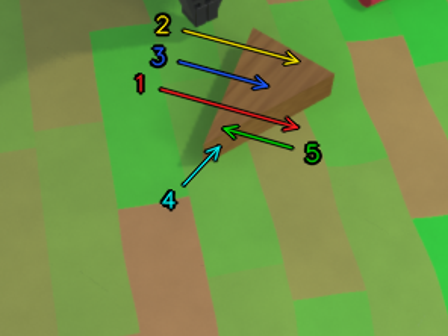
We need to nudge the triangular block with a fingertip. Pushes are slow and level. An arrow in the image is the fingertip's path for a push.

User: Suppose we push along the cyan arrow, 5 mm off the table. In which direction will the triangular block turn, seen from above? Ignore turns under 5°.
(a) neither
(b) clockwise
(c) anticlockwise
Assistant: a
